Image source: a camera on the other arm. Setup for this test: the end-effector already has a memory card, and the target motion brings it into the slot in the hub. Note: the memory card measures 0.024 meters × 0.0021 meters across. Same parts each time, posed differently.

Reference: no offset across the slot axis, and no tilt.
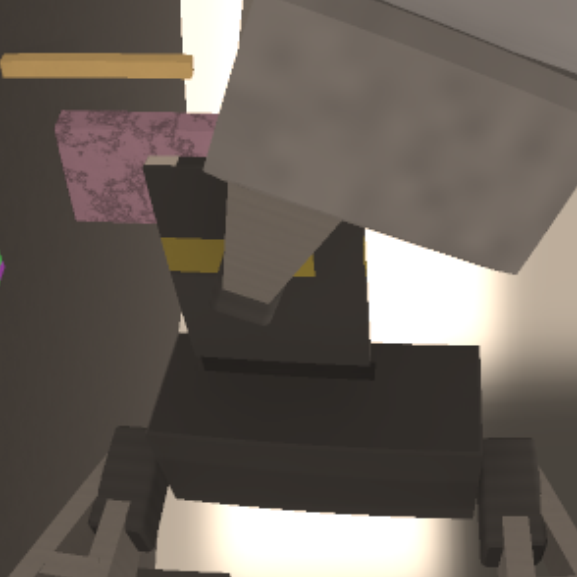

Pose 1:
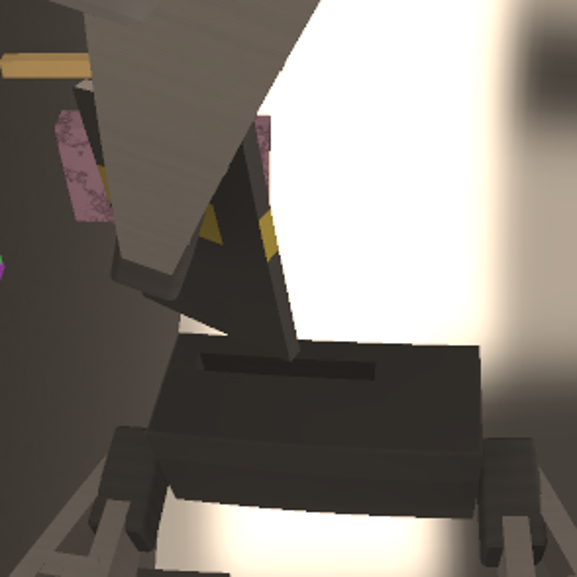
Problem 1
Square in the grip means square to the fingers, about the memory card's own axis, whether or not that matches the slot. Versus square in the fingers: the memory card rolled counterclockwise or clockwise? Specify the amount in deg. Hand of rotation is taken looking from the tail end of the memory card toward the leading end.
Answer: clockwise, 25 degrees
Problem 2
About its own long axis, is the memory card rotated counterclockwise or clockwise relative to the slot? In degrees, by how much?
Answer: clockwise, 25 degrees
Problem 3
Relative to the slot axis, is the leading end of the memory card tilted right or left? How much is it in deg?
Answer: right, 2 degrees
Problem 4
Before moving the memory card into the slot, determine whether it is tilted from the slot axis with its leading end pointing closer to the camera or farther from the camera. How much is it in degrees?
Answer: closer, 1 degree
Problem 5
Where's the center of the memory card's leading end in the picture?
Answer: (217, 323)
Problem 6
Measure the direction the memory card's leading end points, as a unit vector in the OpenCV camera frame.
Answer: [0.05, 0.78, 0.62]
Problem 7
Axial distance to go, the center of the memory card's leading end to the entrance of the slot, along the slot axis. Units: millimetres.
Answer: 11 mm

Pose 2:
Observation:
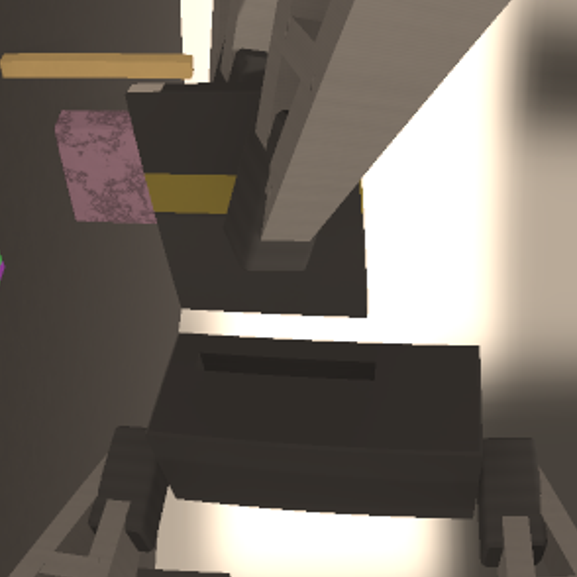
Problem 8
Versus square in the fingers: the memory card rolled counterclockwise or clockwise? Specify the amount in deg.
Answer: clockwise, 28 degrees
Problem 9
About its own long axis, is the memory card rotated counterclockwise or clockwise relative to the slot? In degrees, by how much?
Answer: 0 degrees
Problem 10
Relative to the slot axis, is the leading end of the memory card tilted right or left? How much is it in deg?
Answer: 0 degrees
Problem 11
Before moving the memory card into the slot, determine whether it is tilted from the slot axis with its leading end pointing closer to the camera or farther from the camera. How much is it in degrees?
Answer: 0 degrees
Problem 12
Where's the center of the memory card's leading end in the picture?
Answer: (273, 309)
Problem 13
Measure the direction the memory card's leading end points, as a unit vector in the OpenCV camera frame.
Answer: [0.01, 0.78, 0.62]
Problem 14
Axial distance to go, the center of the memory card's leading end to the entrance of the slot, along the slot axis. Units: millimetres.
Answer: 11 mm

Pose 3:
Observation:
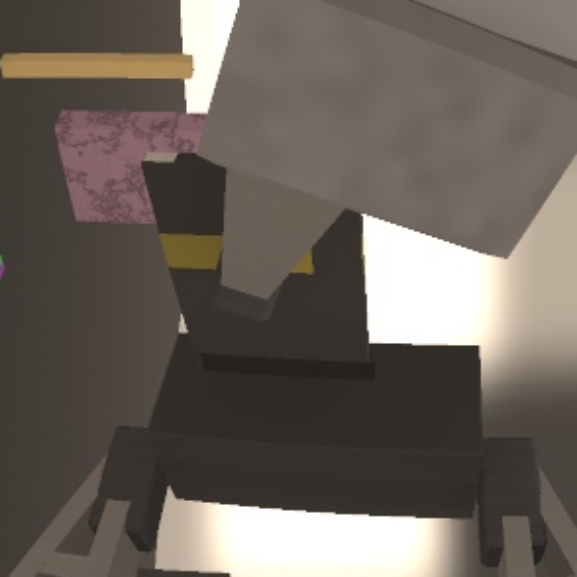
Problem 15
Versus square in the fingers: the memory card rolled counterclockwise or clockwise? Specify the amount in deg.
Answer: 0 degrees
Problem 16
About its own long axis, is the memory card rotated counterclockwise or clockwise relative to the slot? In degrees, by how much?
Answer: 0 degrees
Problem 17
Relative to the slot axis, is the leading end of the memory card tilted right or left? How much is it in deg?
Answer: 0 degrees
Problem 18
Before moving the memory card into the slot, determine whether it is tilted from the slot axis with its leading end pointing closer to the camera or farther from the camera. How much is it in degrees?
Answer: 0 degrees
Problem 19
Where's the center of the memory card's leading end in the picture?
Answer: (280, 353)
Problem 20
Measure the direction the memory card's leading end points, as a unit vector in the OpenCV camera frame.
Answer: [0.01, 0.78, 0.62]
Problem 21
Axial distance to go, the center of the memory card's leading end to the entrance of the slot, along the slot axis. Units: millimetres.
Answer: 2 mm

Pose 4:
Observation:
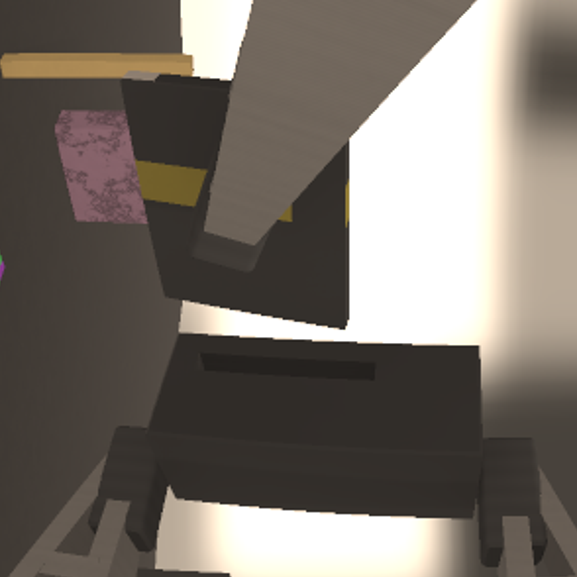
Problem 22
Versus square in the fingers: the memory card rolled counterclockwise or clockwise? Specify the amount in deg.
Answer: clockwise, 14 degrees
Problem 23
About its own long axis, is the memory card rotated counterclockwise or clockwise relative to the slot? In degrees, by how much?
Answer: clockwise, 7 degrees
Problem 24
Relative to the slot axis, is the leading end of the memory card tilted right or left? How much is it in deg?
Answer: left, 3 degrees
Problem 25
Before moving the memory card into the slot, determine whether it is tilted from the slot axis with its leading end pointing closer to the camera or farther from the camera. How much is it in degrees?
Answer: farther, 1 degree
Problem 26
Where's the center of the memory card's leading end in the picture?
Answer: (254, 308)
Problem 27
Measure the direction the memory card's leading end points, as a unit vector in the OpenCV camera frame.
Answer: [-0.04, 0.78, 0.62]
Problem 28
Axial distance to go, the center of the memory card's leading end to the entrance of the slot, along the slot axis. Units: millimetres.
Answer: 12 mm

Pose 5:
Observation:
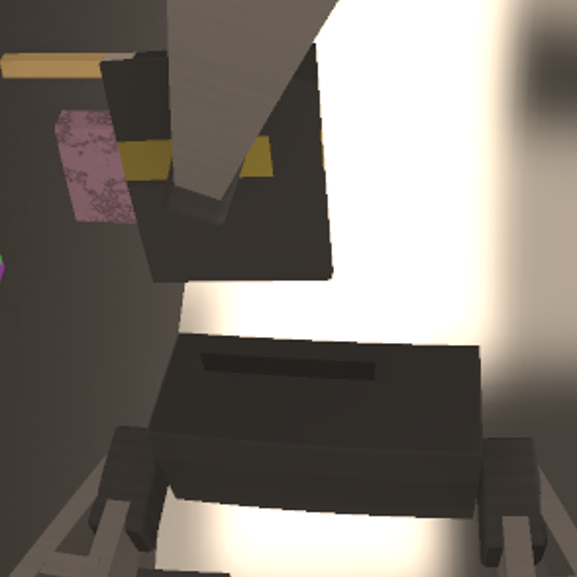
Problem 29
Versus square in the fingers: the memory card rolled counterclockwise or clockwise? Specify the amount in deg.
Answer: counterclockwise, 5 degrees
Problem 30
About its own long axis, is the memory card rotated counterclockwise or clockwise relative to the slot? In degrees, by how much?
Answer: counterclockwise, 5 degrees
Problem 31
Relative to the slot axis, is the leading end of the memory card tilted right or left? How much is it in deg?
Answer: left, 1 degree
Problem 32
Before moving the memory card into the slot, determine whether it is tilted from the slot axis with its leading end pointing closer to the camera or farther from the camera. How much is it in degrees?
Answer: closer, 3 degrees
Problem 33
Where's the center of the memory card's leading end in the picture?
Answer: (242, 277)
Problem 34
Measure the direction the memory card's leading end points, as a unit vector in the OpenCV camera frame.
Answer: [0.01, 0.81, 0.58]
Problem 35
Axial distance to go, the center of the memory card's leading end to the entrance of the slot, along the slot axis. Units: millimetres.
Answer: 12 mm

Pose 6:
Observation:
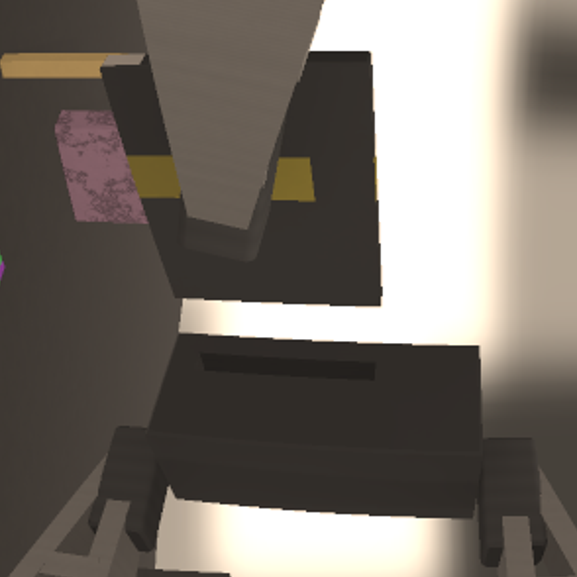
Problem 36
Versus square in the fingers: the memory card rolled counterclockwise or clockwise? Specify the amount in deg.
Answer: 0 degrees
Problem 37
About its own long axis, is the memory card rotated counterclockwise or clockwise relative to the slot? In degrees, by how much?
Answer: 0 degrees
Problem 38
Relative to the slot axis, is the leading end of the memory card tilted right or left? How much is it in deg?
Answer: right, 2 degrees
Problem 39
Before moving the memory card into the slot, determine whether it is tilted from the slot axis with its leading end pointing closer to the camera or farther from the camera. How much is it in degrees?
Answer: farther, 5 degrees
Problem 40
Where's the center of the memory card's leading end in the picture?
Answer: (276, 297)
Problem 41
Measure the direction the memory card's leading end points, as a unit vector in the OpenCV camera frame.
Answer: [0.02, 0.72, 0.69]
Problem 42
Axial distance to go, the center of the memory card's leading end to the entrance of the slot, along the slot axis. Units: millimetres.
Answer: 19 mm

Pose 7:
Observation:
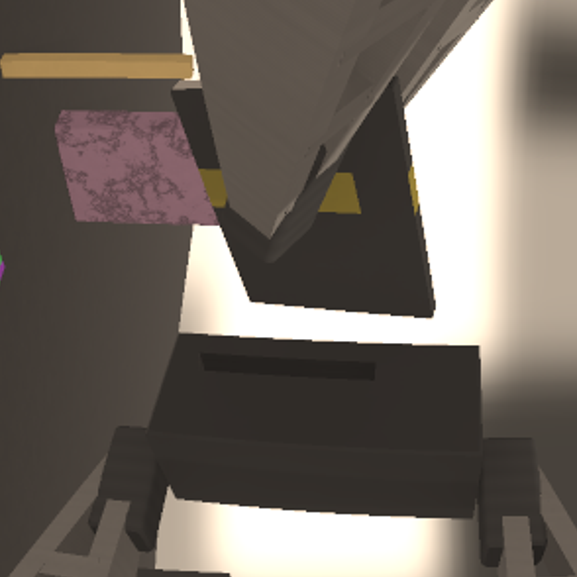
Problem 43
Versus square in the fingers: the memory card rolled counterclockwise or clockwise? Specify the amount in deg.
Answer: counterclockwise, 16 degrees
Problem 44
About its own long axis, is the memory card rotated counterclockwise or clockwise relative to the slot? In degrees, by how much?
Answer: clockwise, 11 degrees
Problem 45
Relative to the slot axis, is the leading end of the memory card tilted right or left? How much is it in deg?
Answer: right, 8 degrees
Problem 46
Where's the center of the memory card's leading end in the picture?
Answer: (340, 305)
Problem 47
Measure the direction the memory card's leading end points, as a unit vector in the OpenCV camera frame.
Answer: [0.15, 0.77, 0.63]
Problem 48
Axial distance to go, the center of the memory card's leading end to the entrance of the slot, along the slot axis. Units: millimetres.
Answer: 13 mm
